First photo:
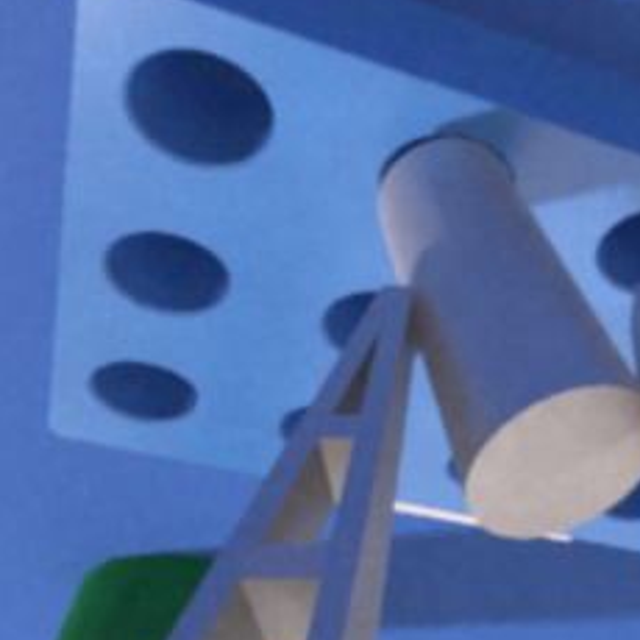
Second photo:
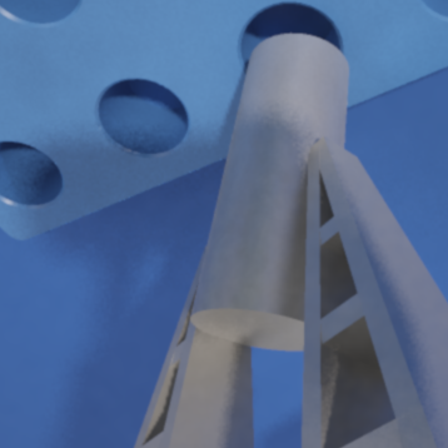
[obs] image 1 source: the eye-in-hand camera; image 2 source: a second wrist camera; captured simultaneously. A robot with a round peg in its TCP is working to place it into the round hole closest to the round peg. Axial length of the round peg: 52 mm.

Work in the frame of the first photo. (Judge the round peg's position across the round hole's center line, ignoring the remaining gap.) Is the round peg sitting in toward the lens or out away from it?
in
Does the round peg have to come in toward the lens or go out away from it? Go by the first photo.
out
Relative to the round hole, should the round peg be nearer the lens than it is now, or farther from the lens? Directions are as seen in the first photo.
Farther
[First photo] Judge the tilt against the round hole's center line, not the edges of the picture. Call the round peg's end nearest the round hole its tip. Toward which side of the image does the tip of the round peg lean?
Left
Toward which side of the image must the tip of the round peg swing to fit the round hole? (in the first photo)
Right
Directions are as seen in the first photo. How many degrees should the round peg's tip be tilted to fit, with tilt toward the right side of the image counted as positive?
17°
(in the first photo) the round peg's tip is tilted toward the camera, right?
no
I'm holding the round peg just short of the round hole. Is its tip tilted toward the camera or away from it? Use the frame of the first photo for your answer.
Away from the camera.
